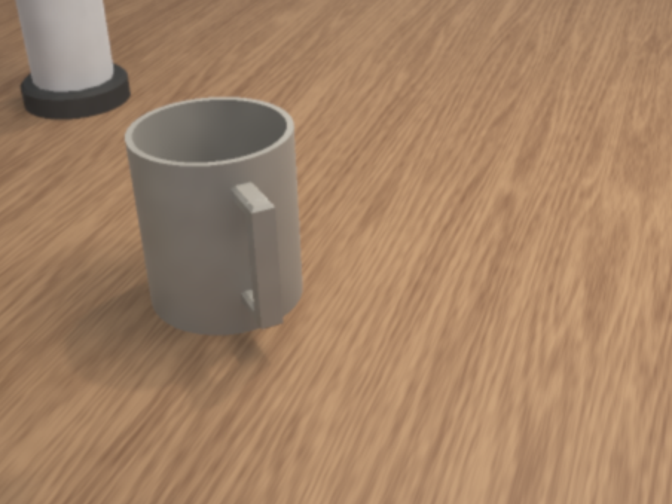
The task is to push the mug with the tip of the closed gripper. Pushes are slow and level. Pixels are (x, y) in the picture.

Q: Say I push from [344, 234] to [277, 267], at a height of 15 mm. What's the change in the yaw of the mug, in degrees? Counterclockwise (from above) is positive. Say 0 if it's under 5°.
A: -25
